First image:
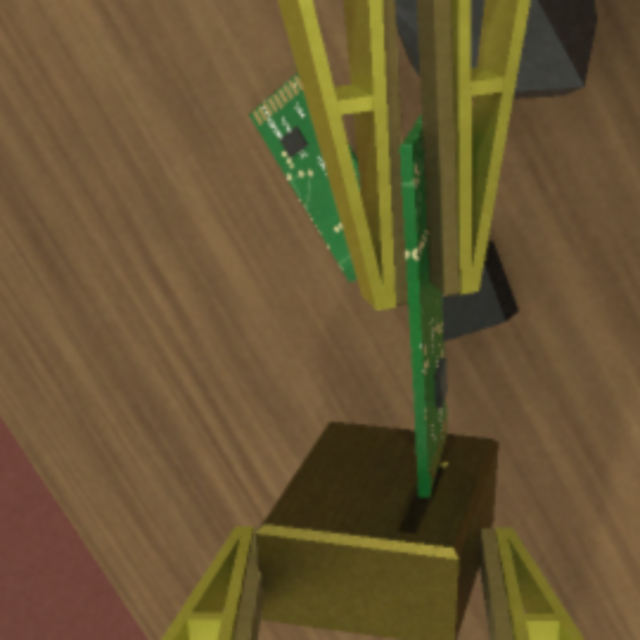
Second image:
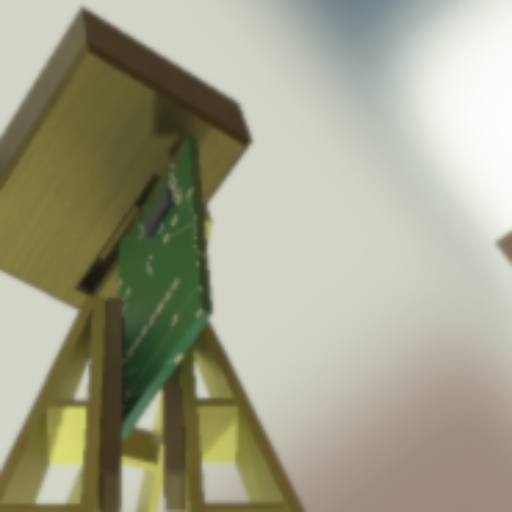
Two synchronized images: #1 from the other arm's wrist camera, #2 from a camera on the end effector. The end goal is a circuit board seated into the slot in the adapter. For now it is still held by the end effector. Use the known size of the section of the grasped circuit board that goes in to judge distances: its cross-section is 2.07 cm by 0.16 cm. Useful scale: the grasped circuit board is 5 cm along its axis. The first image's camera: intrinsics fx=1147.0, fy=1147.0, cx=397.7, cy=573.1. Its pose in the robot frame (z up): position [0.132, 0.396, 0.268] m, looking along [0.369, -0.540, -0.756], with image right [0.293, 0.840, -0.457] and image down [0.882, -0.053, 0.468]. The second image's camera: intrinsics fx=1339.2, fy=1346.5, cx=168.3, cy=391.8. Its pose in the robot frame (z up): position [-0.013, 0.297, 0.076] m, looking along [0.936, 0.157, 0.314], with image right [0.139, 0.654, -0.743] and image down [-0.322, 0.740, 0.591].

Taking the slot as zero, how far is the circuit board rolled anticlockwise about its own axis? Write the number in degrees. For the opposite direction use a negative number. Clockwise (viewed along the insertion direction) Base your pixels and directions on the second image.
3

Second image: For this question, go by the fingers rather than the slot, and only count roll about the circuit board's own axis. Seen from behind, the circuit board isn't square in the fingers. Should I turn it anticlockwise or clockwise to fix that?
anticlockwise

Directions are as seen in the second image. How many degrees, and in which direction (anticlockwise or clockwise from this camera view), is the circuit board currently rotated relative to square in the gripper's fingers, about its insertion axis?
30°, clockwise

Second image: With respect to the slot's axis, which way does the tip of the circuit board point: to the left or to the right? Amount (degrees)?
4° right

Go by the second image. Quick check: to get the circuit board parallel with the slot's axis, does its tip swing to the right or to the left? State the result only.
left

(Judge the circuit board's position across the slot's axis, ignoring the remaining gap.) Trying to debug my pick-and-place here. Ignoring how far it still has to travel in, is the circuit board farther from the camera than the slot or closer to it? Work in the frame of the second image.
Closer

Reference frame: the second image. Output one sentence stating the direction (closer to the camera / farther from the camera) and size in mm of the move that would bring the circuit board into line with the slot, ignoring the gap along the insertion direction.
Move it 6.9 mm farther from the camera.

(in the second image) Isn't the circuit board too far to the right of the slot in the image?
Yes

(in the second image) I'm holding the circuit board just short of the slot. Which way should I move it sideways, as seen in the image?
Left.

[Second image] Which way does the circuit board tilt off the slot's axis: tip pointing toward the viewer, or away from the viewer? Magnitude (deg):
1° away
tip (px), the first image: (433, 464)
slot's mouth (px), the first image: (421, 495)
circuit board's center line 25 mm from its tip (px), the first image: (426, 310)
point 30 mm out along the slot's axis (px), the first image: (427, 299)
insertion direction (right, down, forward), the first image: [-0.01, 0.85, 0.53]
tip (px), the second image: (157, 192)
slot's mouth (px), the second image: (124, 237)
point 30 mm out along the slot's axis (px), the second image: (138, 341)
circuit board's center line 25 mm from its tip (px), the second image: (159, 272)
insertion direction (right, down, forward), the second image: [-0.09, -0.56, 0.82]
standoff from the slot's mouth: 0.5 mm
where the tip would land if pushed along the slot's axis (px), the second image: (157, 190)
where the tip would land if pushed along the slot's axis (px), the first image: (433, 467)

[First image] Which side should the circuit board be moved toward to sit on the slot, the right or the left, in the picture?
left

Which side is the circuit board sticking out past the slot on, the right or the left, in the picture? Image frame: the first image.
right
